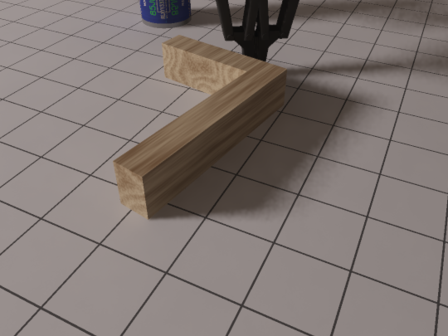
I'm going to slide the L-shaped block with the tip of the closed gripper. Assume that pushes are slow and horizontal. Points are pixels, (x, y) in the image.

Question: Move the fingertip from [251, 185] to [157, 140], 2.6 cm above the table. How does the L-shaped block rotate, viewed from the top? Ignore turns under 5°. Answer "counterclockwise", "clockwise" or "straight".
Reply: clockwise
